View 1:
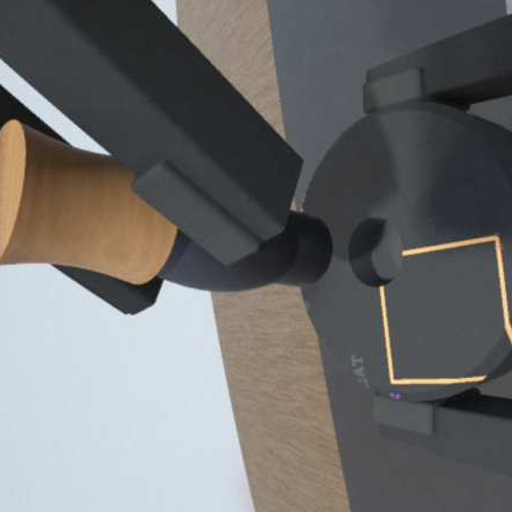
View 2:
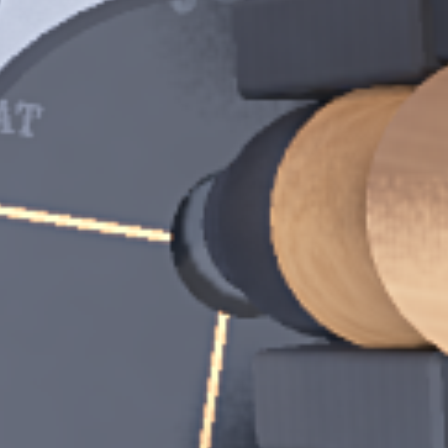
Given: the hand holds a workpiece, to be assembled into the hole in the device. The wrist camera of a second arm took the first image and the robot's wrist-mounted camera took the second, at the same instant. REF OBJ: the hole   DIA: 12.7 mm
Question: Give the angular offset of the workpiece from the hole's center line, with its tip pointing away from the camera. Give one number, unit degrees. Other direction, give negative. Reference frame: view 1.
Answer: 3.5
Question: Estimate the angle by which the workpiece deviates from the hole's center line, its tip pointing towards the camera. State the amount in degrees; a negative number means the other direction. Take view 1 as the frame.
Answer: -3.5
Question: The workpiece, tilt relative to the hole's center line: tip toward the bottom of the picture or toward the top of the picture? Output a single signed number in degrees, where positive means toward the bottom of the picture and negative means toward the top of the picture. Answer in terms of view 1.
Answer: 7.4
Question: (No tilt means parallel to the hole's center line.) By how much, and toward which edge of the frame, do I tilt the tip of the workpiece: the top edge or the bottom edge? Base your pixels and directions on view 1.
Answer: 7.4° toward the top edge
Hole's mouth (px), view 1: (374, 252)
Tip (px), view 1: (306, 251)
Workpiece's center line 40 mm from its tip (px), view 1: (75, 207)
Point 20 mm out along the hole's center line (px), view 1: (293, 253)
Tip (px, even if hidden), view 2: (277, 223)
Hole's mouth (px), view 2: (247, 241)
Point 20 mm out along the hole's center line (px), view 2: (279, 213)
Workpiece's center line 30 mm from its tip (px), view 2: (399, 216)
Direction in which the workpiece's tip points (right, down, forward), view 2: [-0.27, 0.02, 0.96]
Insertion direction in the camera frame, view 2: [-0.16, 0.12, 0.98]
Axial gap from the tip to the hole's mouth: 18 mm
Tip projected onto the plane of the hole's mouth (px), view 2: (249, 246)
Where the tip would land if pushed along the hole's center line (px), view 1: (376, 250)
